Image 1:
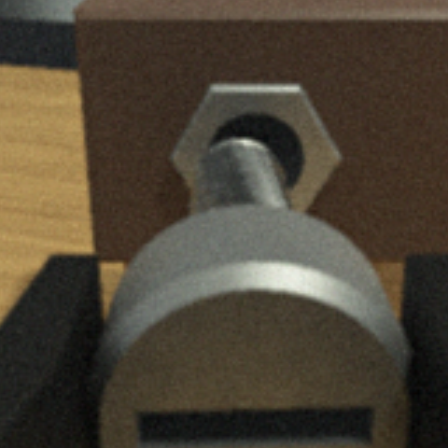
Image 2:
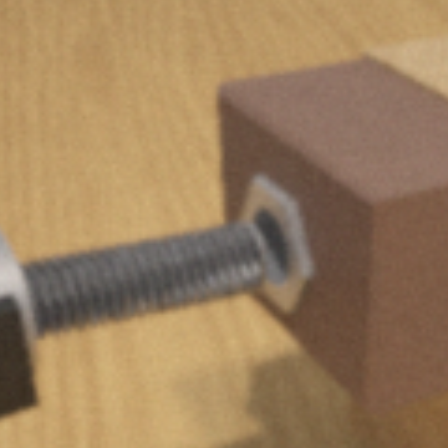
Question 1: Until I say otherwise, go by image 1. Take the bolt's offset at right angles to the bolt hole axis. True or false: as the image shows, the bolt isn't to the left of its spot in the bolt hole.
False
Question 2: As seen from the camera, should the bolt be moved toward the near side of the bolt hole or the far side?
near
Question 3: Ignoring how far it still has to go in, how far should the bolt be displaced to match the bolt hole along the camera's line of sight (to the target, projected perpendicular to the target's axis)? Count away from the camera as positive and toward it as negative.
-2.9 mm
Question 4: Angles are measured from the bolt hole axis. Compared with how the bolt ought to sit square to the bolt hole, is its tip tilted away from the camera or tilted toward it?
Away from the camera
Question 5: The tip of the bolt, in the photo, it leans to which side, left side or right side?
left
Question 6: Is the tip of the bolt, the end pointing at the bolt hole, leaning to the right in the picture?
No
